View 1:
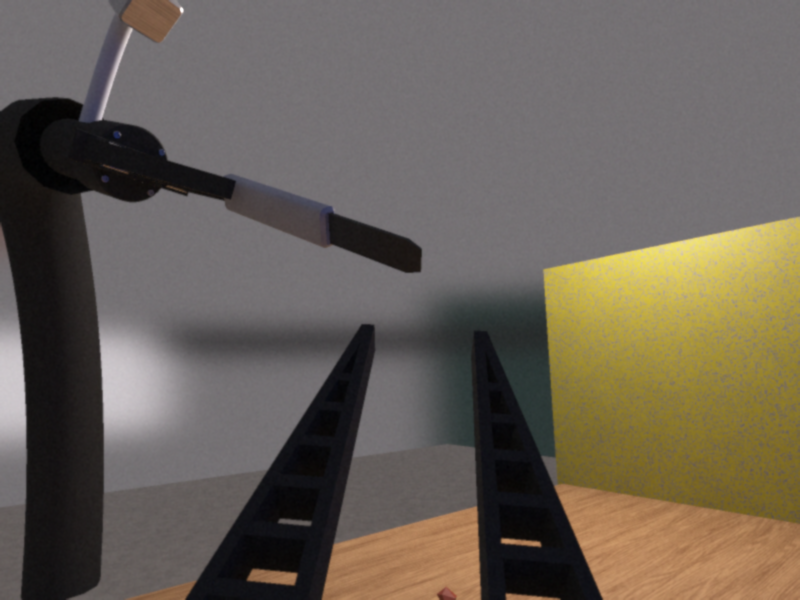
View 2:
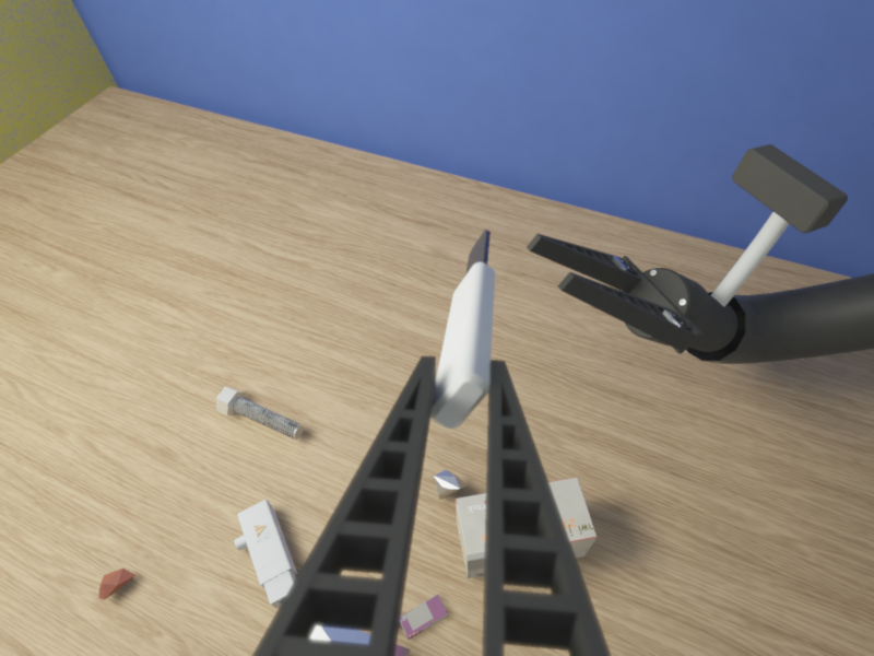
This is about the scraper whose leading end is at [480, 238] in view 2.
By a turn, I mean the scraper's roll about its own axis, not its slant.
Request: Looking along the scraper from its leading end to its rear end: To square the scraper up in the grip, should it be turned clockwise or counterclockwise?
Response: clockwise
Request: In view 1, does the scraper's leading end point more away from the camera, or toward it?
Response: toward
